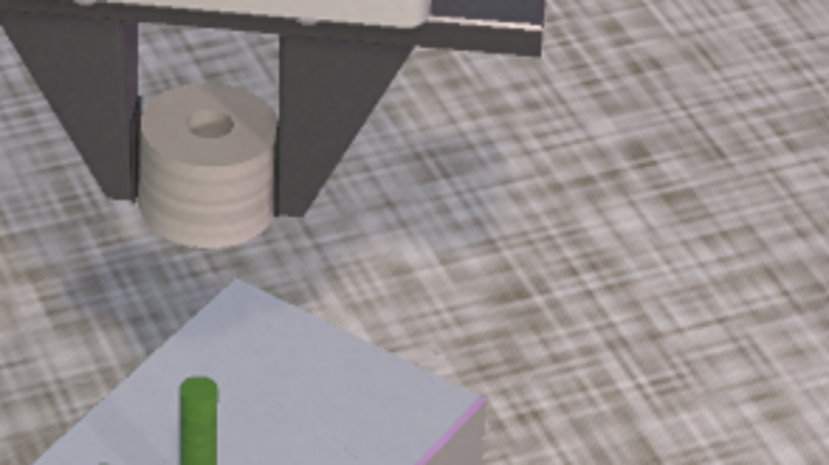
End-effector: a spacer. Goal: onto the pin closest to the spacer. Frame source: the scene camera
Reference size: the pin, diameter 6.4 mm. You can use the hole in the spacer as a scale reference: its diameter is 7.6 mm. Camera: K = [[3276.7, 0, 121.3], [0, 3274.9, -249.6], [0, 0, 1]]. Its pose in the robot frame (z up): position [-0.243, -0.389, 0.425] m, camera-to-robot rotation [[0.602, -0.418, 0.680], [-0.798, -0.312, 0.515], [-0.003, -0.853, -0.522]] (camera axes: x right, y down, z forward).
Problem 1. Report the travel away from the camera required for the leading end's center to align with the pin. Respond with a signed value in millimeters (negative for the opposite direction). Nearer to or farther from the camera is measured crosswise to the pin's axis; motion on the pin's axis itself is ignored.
-7

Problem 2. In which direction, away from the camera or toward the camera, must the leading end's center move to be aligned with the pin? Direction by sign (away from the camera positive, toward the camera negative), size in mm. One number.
-7

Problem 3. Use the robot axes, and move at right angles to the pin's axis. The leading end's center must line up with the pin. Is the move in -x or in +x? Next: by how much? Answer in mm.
-x, 6 mm

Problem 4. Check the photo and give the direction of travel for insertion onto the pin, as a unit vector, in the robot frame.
[0.00, 0.00, -1.00]

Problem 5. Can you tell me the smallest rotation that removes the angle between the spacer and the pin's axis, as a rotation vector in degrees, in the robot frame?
[0, -1, 0]

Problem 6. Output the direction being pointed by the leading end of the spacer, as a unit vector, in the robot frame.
[-0.03, 0.01, -1.00]

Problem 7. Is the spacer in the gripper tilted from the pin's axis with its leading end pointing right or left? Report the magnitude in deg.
Left, 1 degree

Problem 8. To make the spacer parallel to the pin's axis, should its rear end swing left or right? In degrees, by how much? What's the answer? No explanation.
Left, 1 degree
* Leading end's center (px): (206, 205)
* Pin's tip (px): (198, 388)
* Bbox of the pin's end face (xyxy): [179, 375, 218, 402]
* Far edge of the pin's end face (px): (198, 375)
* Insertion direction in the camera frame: [0.00, 0.85, 0.52]
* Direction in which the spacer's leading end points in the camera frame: [-0.02, 0.86, 0.51]
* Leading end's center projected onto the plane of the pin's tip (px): (204, 359)
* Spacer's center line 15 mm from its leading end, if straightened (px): (207, 132)
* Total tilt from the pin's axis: 2 degrees
